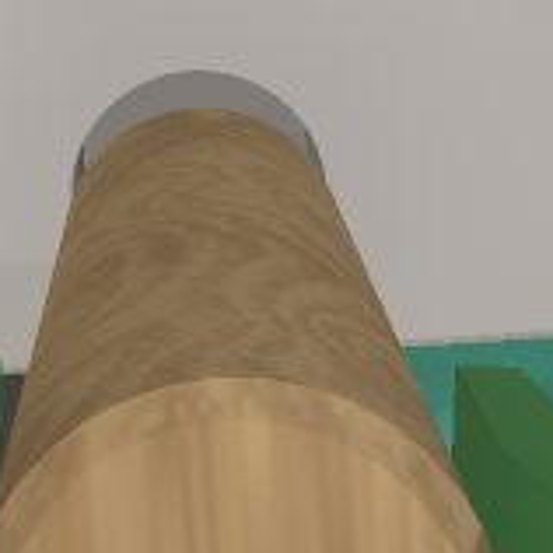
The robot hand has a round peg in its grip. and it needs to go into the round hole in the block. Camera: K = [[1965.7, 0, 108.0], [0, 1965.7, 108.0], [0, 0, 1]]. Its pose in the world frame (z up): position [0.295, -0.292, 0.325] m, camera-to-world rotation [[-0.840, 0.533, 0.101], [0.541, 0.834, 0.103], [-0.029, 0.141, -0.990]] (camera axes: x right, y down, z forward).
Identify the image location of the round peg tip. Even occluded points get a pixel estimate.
(202, 240)
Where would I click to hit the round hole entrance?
(198, 197)
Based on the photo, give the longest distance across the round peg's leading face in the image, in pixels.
239
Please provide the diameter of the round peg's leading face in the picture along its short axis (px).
233
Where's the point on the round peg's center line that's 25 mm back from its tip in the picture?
(206, 290)
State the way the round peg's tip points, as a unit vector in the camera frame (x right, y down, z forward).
[0.03, -0.14, 0.99]
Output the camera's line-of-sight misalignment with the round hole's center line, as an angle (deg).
11
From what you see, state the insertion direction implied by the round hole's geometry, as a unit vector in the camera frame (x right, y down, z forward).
[0.03, -0.14, 0.99]
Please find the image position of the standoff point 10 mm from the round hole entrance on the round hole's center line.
(200, 212)
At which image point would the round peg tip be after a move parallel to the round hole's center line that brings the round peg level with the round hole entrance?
(198, 197)
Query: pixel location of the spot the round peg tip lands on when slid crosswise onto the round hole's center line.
(202, 241)
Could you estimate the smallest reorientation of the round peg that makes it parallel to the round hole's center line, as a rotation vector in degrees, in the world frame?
[0, 0, 0]
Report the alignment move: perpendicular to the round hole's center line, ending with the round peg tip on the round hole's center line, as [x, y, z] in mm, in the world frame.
[0.0, 0.1, 0.0]
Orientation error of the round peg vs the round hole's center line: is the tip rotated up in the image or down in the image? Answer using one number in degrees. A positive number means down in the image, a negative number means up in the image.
0
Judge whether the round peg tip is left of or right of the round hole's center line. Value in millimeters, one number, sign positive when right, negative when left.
0
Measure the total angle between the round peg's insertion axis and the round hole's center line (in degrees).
0
